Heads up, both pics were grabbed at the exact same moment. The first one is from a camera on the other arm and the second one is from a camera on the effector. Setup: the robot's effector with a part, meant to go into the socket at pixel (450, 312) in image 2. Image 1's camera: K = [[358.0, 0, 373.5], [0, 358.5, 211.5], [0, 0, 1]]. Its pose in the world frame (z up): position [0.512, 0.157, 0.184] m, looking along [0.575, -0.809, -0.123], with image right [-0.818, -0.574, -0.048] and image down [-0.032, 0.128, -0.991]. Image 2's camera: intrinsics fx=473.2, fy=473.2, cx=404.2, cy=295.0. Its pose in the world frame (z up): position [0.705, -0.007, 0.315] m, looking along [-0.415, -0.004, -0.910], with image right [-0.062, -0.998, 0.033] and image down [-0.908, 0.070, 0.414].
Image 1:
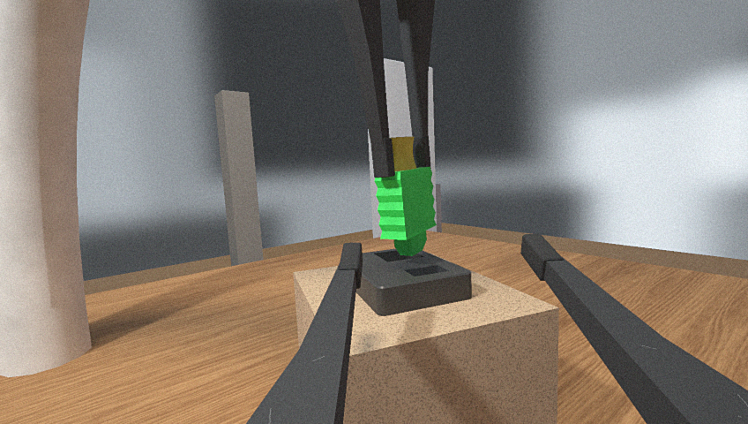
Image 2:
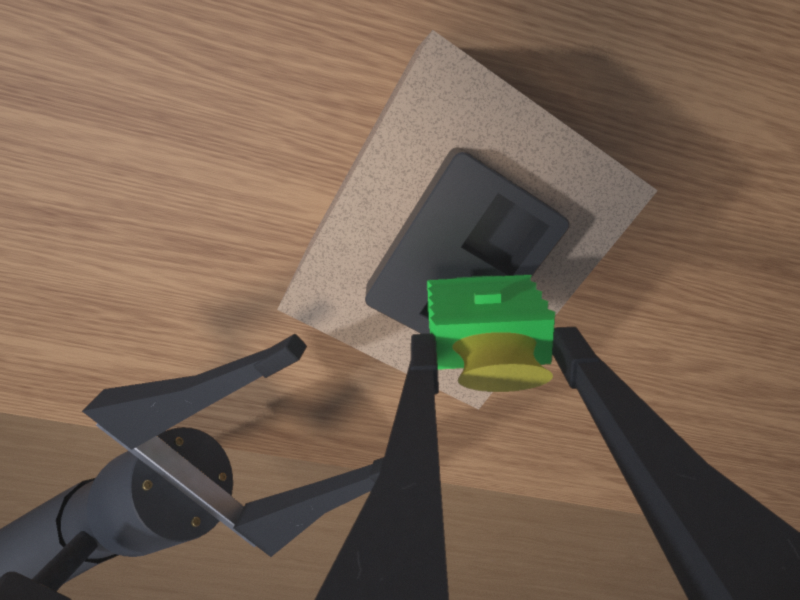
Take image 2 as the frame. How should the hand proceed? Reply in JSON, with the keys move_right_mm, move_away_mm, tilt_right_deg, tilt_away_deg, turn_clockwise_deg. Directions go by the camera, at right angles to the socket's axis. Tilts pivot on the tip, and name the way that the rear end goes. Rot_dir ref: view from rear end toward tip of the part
{"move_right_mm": -14.0, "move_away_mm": 12.0, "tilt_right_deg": 2, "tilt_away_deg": 3, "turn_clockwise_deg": 35}
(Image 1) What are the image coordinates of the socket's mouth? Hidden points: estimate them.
(426, 269)
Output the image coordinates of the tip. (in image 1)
(411, 252)
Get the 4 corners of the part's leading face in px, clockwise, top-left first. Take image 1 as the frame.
(400, 255), (411, 249), (422, 250), (412, 256)
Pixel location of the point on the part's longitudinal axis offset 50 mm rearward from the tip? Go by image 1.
(404, 174)
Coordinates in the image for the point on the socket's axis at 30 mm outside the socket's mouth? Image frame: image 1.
(425, 220)
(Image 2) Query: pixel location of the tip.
(475, 285)
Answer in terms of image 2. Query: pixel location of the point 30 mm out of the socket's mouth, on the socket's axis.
(459, 346)
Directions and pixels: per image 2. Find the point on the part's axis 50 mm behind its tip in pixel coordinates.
(492, 341)
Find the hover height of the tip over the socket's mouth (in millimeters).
7 mm
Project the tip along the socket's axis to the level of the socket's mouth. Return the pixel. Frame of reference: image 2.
(472, 279)
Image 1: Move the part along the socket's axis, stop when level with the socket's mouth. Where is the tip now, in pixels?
(412, 262)
